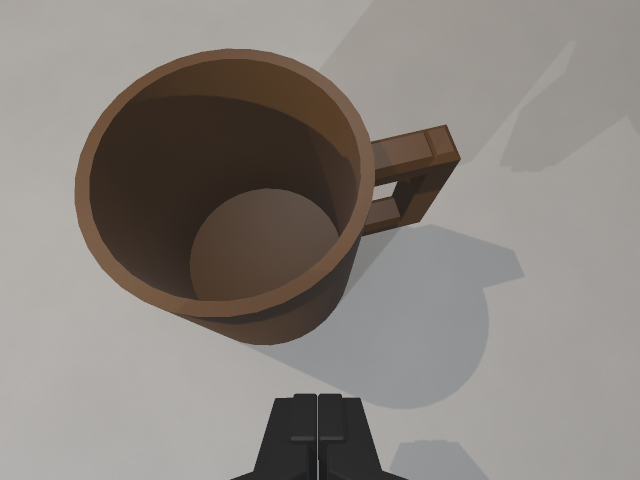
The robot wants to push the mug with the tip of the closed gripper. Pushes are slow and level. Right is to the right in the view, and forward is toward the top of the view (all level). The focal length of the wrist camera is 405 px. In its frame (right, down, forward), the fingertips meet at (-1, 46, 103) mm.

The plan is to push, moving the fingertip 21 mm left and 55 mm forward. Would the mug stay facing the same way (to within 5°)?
No

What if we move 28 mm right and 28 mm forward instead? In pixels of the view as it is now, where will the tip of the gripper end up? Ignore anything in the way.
(419, 308)

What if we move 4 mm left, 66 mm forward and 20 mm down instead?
(306, 210)

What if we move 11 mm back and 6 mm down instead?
(317, 462)

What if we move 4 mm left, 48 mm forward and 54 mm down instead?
(309, 281)

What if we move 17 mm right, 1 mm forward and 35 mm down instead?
(369, 407)

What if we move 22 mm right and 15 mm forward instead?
(399, 360)
